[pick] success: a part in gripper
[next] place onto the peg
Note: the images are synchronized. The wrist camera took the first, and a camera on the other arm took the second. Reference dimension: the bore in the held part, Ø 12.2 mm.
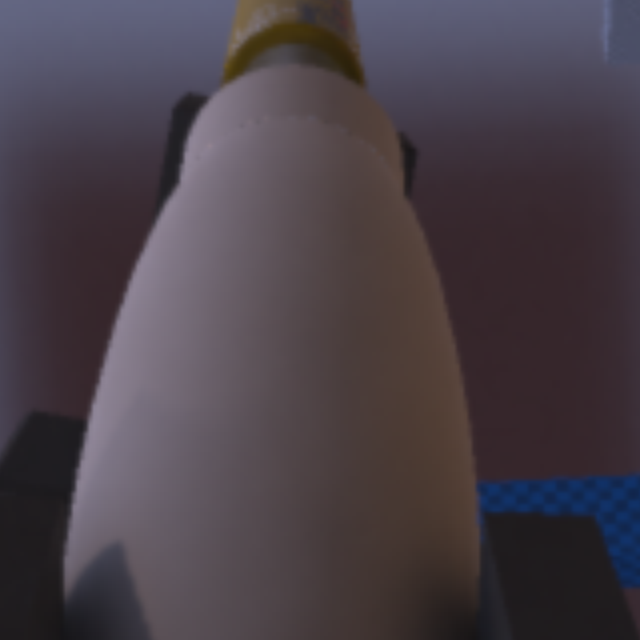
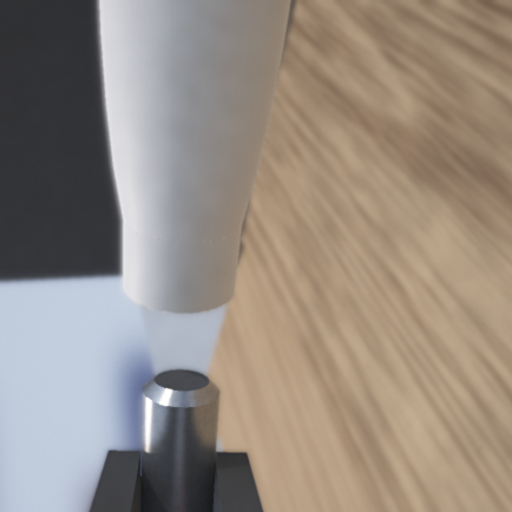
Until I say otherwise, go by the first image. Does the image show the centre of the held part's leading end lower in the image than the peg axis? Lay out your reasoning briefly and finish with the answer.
Leading end at [293, 165], peg at [292, 195]
Gap along the axis ≈ 12.7 mm
Pushed straight on, it lands at [293, 131]
Its miss has a component of 64.1 px toward the top of the picture
Scale that way ≈ 11.46 px/mm
Offset = 64.1 / 11.46 = 5.6 mm
Answer: No
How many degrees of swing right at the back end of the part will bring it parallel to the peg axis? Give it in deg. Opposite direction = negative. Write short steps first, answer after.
Leading end at [293, 165]
50 mm back along its center line: [275, 531]
If it were straight, that would be at [290, 374]
The difference has a component of 15.8 px left
At about 18.34 px/mm, that's 15.8 / 18.34 = 0.9 mm
Its back end leans asin(0.9 / 50) = 1° that way, so its leading end points right
Answer: 1
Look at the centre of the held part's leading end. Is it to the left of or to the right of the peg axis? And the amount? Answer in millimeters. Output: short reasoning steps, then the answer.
Leading end at [293, 165], peg at [292, 195]
Gap along the axis ≈ 12.7 mm
Pushed straight on, it lands at [293, 131]
Its miss has a component of 1.6 px right
Scale that way ≈ 11.76 px/mm
Offset = 1.6 / 11.76 = 0.1 mm
Answer: 0.1 mm right
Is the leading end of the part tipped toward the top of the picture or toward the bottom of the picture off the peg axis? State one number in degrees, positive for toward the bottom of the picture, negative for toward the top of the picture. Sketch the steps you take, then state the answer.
Leading end at [293, 165]
50 mm back along its center line: [275, 531]
If it were straight, that would be at [290, 374]
The difference has a component of 163.2 px toward the bottom of the picture
At about 17.21 px/mm, that's 163.2 / 17.21 = 9.5 mm
Its back end leans asin(9.5 / 50) = 11° that way, so its leading end points toward the top of the picture
Answer: -11
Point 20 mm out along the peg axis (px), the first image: [291, 259]
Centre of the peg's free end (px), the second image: [181, 379]
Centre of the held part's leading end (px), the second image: [178, 288]
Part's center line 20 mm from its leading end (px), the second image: [186, 152]
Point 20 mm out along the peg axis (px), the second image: [186, 247]
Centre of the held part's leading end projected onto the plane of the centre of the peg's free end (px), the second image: [176, 365]
